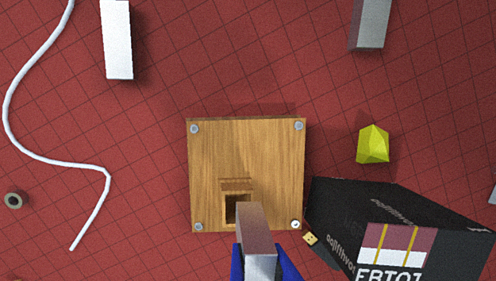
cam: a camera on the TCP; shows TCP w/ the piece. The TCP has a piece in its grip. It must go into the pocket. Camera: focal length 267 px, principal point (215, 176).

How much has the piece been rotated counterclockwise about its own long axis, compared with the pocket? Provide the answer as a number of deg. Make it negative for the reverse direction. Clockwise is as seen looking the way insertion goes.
-2
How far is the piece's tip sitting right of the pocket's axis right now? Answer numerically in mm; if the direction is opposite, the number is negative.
+4.9
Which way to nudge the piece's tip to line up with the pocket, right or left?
Left
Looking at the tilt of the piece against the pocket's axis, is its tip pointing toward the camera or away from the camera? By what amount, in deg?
10° toward
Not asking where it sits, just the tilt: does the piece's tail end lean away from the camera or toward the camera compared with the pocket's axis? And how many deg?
10° away
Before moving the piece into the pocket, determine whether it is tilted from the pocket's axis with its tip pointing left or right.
Right
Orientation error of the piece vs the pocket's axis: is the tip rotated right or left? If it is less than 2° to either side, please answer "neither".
Right
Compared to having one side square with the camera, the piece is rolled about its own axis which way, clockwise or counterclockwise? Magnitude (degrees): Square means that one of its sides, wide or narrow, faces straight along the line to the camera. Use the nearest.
13° clockwise
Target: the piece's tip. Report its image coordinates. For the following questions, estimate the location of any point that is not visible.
(247, 214)
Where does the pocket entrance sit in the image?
(238, 209)
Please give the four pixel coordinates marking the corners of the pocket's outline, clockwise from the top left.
(225, 194), (250, 193), (250, 223), (225, 224)
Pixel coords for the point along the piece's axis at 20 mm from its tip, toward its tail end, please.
(251, 233)
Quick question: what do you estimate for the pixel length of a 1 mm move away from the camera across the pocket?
1.4
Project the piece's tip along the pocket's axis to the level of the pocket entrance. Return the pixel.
(245, 209)
